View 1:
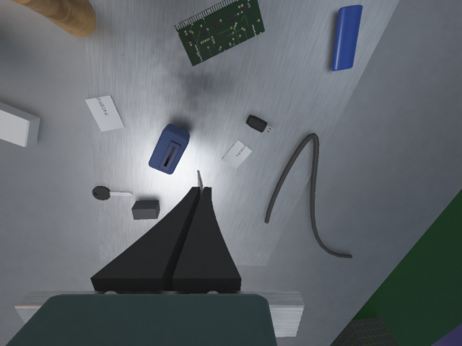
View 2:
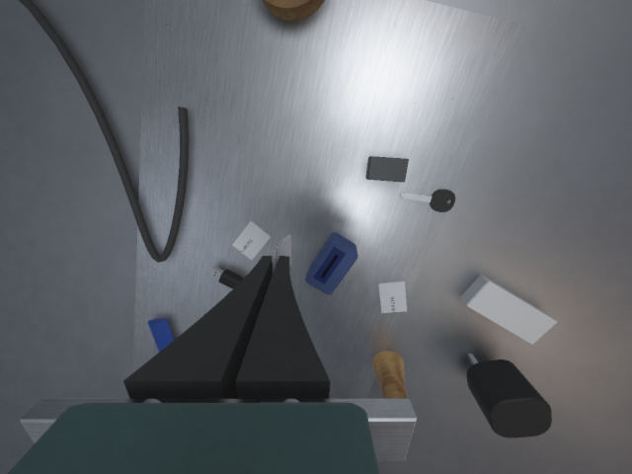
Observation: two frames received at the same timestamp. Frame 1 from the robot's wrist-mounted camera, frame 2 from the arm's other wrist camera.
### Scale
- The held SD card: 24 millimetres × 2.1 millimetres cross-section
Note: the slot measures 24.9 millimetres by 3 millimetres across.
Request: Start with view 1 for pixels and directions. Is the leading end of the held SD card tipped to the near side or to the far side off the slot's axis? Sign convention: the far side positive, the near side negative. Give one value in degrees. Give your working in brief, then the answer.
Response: Leading end at [198, 180]
20 mm back along its center line: [200, 190]
If it were straight, that would be at [198, 191]
The difference has a component of 0.8 px to the near side
At about 0.93 px/mm, that's 0.8 / 0.93 = 0.9 mm
Its rear end leans asin(0.9 / 20) = 3° that way, so its leading end points to the far side
Answer: 3
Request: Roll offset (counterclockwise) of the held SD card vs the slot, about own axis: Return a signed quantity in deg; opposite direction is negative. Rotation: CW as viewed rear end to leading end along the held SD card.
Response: 29
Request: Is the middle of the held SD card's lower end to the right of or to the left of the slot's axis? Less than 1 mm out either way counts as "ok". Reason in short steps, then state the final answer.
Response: Leading end at [198, 180], slot at [169, 156]
Gap along the axis ≈ 19.0 mm
Pushed straight in, it lands at [198, 172]
Its miss has a component of 31.8 px right
Scale that way ≈ 0.96 px/mm
Offset = 31.8 / 0.96 = 33.1 mm
Answer: right
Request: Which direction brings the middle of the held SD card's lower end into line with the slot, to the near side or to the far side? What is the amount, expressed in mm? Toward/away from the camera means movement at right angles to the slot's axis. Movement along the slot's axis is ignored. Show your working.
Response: View 1: leading end at [198, 180], slot at [169, 156]
View 2: leading end at [290, 249], slot at [329, 266]
Let g be the gap along the axis, d the offset away from view 1's camera, and s the offset to the right in view 1
s ≈ 33.2 mm
In view 1 it looks 11.4 mm out along the axis: 0.4 g + 0.9 d - 0.2 s = 11.4
In view 2 it looks -8.0 mm out along the axis: 0.4 g - 0.91 d - 0.15 s = -8.0
Solving: g = 18.9 mm, d = 11.6 mm
Answer: 11.6 mm to the near side
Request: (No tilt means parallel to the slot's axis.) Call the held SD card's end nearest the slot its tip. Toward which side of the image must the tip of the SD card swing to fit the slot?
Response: Right
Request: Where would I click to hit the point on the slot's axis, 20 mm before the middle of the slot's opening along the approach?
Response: [166, 164]
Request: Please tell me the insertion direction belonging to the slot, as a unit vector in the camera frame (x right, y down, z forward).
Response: [-0.15, -0.45, 0.88]
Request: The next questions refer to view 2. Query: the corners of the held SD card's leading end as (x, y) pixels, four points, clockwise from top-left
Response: [288, 234], [291, 234], [291, 264], [288, 264]
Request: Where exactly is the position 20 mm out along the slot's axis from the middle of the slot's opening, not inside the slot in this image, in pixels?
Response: [327, 277]
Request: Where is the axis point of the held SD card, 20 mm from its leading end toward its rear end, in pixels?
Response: [280, 259]
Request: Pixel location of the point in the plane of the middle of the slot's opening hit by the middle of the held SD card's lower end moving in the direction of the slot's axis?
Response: [294, 242]
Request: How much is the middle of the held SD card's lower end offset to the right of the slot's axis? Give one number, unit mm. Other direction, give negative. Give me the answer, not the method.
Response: -33.7
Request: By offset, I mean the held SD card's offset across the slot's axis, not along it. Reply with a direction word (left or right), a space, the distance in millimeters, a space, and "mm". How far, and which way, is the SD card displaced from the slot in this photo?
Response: left 33.7 mm
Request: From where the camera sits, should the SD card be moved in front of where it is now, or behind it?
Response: behind
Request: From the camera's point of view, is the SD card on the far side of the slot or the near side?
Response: The near side
